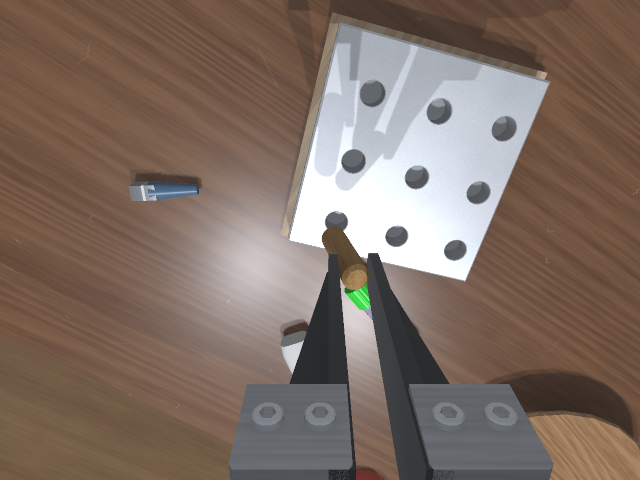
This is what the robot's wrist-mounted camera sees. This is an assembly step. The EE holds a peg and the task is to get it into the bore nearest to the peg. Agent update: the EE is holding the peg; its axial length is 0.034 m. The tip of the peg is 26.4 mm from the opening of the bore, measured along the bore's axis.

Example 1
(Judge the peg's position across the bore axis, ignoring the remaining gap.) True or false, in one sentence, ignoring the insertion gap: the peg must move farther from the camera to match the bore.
True, it must move farther from the camera.

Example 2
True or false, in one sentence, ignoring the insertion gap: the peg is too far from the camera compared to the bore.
False, it is not too far from the camera.

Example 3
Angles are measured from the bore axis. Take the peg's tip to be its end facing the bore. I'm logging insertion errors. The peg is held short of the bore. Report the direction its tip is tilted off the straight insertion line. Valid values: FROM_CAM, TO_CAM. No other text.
TO_CAM

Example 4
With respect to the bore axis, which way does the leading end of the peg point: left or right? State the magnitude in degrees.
12° left

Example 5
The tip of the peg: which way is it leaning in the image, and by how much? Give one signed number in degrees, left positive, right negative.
12°
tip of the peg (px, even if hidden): (332, 236)
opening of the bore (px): (336, 222)
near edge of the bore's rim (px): (335, 211)
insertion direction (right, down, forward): [0.00, -0.39, 0.92]
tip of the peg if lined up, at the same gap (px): (338, 247)
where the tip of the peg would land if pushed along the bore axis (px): (331, 212)
